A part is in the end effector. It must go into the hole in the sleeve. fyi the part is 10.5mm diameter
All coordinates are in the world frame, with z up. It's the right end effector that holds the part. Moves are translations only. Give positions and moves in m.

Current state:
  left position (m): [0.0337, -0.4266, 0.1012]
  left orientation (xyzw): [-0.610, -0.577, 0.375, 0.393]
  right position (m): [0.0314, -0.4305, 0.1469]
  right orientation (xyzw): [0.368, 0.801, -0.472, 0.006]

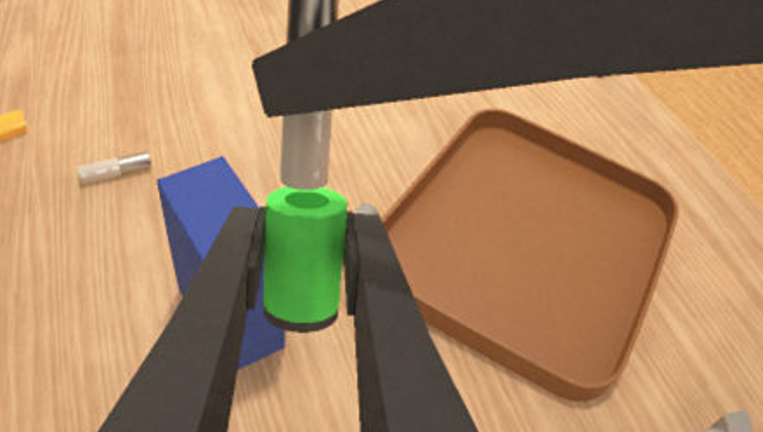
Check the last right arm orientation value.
[0.368, 0.801, -0.472, 0.006]
